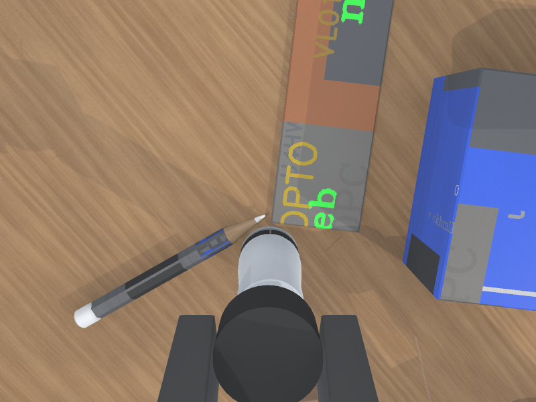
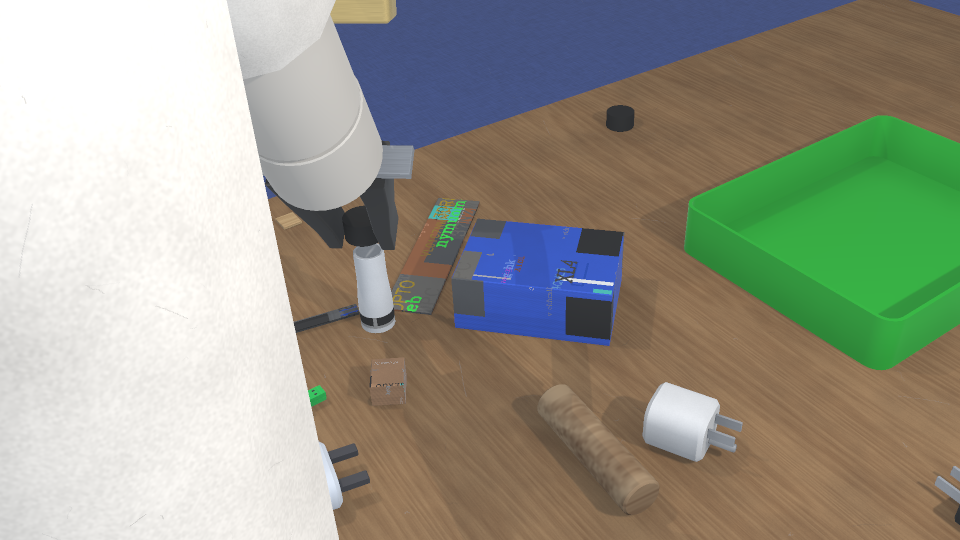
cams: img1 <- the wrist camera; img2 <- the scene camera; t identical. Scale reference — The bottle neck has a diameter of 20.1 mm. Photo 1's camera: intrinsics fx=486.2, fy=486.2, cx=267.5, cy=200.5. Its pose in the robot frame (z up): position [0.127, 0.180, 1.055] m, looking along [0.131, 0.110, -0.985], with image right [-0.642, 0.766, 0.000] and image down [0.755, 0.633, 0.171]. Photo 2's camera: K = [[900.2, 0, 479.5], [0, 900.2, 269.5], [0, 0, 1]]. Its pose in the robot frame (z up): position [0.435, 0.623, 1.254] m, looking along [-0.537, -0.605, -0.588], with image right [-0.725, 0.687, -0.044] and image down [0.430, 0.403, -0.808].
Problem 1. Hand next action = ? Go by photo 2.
It's lined up and straight, so push it straight on.
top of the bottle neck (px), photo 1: [270, 313]
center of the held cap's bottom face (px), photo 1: [268, 331]
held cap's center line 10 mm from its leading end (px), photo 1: [268, 349]
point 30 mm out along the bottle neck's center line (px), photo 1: [270, 367]
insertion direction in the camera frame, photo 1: [0.00, -0.17, 0.99]
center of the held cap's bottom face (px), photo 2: [365, 235]
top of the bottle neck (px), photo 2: [368, 250]
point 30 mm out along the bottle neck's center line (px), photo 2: [362, 211]
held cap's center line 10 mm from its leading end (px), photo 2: [363, 222]
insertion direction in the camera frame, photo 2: [0.04, 0.81, 0.59]
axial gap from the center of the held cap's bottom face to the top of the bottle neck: 12 mm
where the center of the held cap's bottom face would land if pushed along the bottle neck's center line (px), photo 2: [367, 250]
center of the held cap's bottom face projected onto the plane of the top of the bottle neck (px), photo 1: [268, 313]
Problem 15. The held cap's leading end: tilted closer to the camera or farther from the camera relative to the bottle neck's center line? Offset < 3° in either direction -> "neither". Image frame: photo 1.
neither
